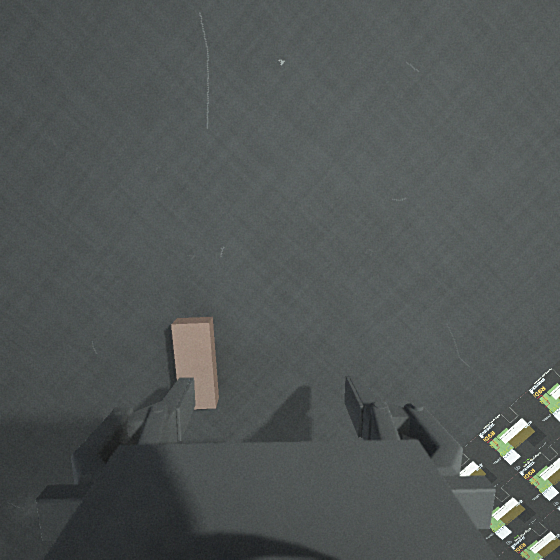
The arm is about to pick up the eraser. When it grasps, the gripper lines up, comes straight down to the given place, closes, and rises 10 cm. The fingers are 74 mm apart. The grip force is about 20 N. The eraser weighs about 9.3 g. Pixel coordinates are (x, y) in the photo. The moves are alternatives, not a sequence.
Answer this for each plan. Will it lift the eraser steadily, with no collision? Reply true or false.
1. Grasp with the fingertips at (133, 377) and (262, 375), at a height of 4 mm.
true
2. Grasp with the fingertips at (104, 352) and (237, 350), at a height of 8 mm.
true
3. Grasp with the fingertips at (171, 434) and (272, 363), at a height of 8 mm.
false
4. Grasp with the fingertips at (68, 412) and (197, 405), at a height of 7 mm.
false
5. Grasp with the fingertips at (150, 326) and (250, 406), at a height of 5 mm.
true
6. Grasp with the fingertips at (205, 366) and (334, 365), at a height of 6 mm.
false
